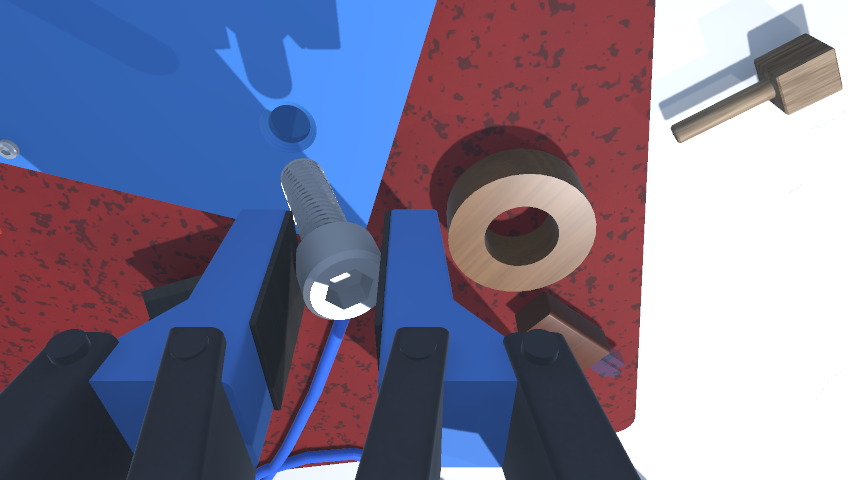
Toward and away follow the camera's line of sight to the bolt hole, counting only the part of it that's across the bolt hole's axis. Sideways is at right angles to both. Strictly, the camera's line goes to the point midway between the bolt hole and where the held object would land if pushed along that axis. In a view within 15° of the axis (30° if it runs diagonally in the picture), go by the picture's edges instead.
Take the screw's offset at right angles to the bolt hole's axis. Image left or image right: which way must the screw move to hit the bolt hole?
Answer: Image left

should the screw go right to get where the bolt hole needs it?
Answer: no

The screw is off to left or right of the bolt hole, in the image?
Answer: Right

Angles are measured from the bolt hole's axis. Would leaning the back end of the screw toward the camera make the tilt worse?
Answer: Yes

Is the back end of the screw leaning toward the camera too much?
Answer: Yes

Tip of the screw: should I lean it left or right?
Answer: Right.
